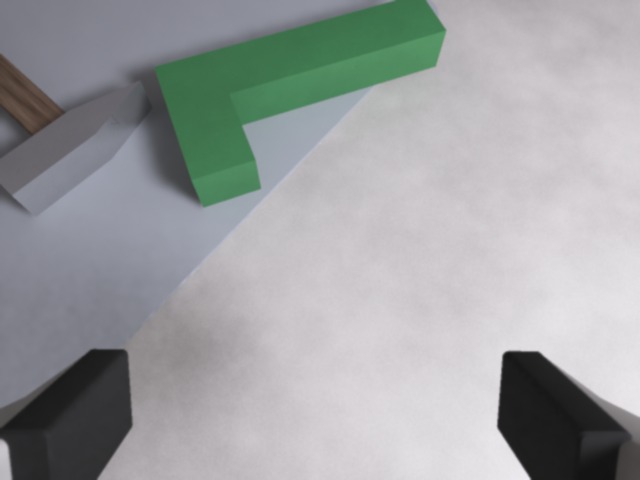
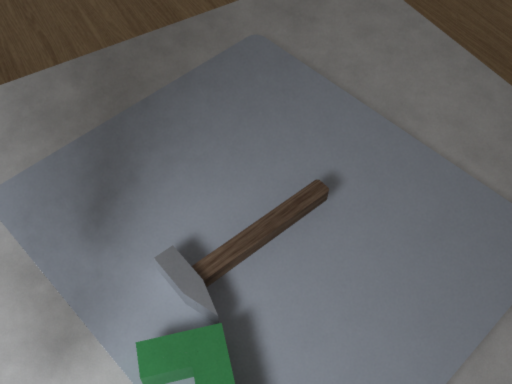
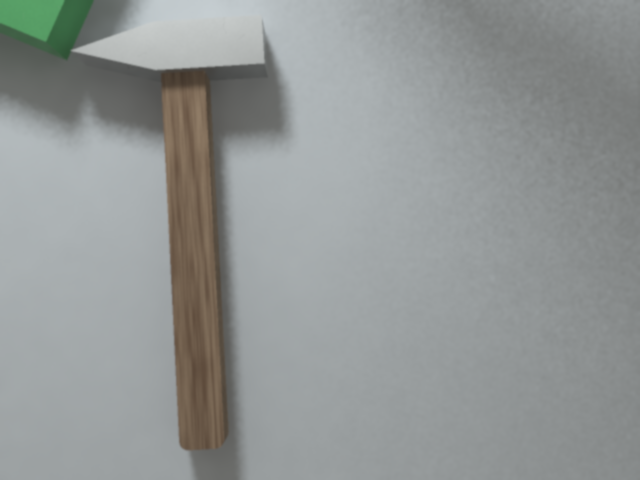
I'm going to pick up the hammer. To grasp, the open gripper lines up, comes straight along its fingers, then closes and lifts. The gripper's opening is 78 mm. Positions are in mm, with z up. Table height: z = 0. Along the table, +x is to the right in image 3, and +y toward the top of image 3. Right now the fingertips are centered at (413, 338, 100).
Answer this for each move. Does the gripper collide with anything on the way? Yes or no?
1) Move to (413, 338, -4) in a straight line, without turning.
Yes
